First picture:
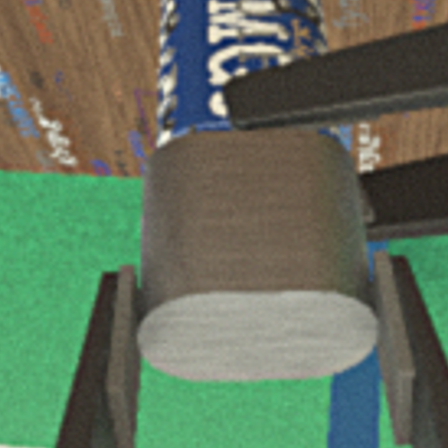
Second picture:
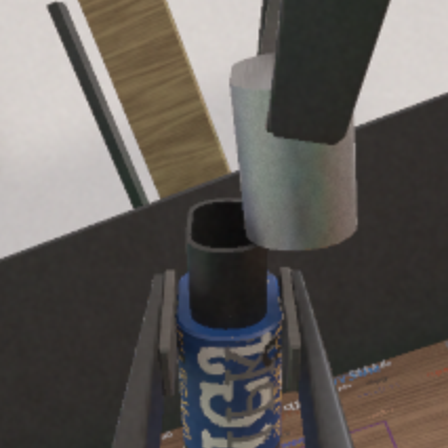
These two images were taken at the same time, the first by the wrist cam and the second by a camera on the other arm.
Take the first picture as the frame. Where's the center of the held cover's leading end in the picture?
(249, 178)
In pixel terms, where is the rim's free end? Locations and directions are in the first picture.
(254, 240)
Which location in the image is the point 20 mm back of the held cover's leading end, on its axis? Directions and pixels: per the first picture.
(255, 278)
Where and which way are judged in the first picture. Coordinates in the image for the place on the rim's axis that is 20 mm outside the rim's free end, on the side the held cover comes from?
(259, 331)
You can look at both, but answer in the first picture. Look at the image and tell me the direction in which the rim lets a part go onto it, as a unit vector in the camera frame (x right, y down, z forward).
[-0.04, -0.72, 0.70]
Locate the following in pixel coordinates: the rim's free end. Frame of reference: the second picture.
(226, 223)
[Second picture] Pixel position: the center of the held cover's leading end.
(299, 215)
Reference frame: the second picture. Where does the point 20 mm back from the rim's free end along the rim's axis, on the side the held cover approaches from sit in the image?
(223, 129)
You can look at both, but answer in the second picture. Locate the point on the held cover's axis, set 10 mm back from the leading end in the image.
(296, 170)
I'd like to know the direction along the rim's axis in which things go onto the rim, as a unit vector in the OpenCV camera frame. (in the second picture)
[0.03, 0.89, 0.46]
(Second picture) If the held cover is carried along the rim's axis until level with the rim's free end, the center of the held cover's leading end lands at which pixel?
(299, 220)
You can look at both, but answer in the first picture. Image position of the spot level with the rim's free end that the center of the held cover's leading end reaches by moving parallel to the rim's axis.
(249, 173)
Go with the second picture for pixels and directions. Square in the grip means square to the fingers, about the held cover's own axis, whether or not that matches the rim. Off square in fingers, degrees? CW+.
+3.2°
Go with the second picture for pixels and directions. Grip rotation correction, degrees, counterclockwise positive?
+3.2°
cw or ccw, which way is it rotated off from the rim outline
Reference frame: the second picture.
cw
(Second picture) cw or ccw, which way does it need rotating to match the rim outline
ccw
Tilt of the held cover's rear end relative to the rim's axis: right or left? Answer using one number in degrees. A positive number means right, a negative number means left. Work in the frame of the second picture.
-5.1
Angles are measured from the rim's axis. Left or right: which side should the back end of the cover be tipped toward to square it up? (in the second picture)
Right
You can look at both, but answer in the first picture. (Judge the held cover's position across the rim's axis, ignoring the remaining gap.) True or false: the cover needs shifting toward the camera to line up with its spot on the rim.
False
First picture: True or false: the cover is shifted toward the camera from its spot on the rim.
True
